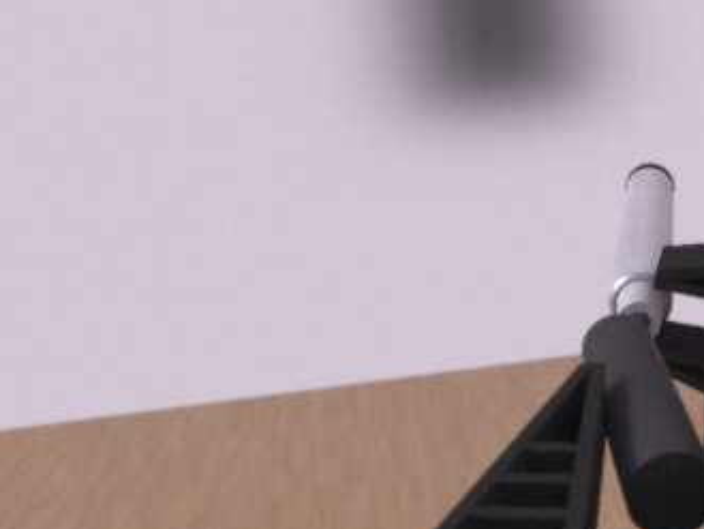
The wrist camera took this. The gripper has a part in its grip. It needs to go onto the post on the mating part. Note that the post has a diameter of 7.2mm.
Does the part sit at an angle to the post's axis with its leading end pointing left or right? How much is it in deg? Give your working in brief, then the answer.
Leading end at [617, 347]
30 mm back along its center line: [651, 437]
If it were straight, that would be at [606, 441]
The difference has a component of 43.8 px right
At about 8.45 px/mm, that's 43.8 / 8.45 = 5.2 mm
Its tail end leans asin(5.2 / 30) = 10° that way, so its leading end points left
Final answer: Left, 10°
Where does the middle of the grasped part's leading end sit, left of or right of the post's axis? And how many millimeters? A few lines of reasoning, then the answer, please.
Leading end at [617, 347], post at [637, 336]
Gap along the axis ≈ 4.3 mm
Pushed straight on, it lands at [619, 336]
Its miss has a component of 18.6 px left
Scale that way ≈ 6.93 px/mm
Offset = 18.6 / 6.93 = 2.7 mm
Final answer: Left, 2.7 mm
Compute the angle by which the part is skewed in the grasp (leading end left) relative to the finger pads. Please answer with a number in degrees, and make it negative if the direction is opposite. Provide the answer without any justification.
10
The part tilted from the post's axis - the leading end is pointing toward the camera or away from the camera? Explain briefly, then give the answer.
Leading end at [617, 347]
30 mm back along its center line: [651, 437]
If it were straight, that would be at [606, 441]
The difference has a component of 7.1 px toward the camera
At about 7.72 px/mm, that's 7.1 / 7.72 = 0.9 mm
Its tail end leans asin(0.9 / 30) = 2° that way, so its leading end points away from the camera
Final answer: Away
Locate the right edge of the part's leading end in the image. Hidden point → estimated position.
[653, 348]
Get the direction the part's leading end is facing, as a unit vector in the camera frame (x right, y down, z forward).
[-0.17, -0.26, 0.95]
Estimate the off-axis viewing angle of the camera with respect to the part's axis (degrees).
22°
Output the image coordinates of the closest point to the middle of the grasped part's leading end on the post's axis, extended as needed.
[637, 347]
